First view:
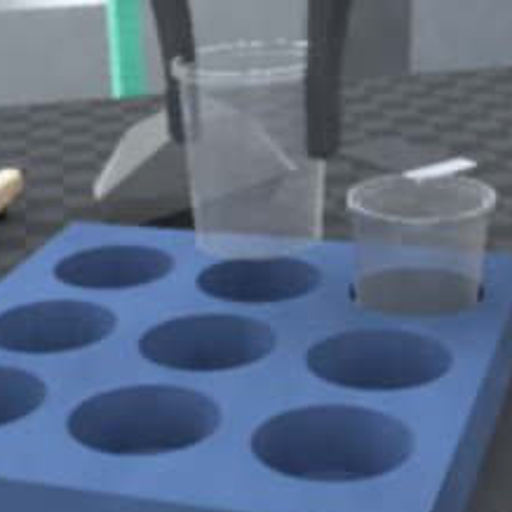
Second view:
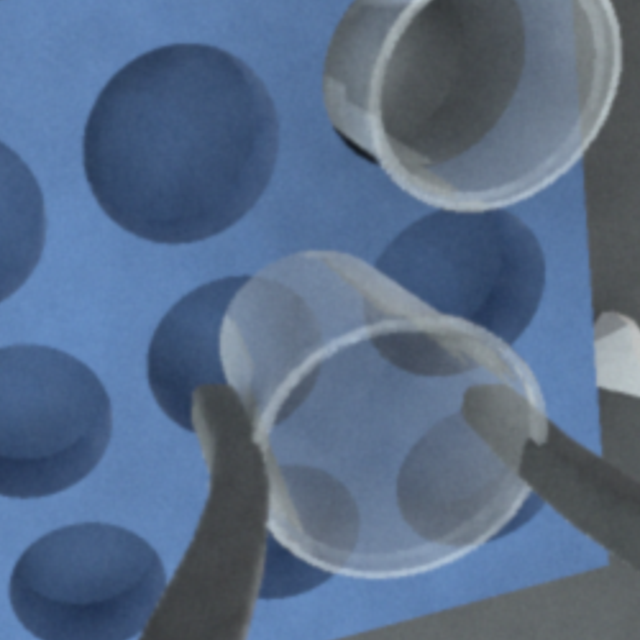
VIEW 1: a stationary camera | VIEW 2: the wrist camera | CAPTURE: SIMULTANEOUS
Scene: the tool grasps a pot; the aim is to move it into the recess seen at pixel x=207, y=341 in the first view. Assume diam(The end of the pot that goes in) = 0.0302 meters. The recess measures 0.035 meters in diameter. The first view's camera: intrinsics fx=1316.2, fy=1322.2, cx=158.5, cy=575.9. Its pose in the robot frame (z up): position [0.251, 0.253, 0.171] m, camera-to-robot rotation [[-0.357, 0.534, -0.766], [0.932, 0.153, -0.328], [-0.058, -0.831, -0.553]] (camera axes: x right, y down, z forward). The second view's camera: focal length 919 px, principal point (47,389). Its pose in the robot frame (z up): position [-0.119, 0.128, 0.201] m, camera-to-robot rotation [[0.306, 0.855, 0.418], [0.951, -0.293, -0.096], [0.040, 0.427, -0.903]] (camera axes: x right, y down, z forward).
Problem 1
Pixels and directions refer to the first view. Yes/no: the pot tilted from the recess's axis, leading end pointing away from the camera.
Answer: no

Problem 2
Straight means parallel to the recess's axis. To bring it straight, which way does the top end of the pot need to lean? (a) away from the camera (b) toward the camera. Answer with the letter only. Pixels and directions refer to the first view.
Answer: b

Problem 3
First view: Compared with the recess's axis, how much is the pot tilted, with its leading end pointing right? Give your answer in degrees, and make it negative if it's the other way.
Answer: +1

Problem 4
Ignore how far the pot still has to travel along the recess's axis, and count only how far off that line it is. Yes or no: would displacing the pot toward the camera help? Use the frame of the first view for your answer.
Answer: Yes
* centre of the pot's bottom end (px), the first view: (258,239)
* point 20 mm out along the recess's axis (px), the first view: (204,264)
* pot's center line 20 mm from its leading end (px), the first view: (255,156)
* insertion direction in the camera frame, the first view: [0.06, 0.83, 0.55]
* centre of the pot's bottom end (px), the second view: (309,337)
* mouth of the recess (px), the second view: (235,360)
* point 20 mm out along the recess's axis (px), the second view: (260,405)
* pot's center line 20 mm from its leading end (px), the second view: (345,385)
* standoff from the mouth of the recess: 22.7 mm
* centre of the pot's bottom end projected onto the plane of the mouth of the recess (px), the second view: (274,292)
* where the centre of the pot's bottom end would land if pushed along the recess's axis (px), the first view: (260,327)
